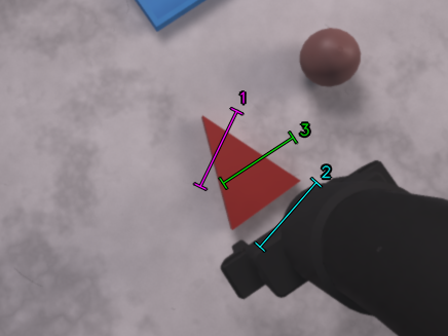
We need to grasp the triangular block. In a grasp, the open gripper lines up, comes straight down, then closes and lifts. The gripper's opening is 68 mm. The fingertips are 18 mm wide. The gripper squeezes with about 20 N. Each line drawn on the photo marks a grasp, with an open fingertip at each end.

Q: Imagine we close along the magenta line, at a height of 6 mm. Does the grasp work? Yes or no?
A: Yes
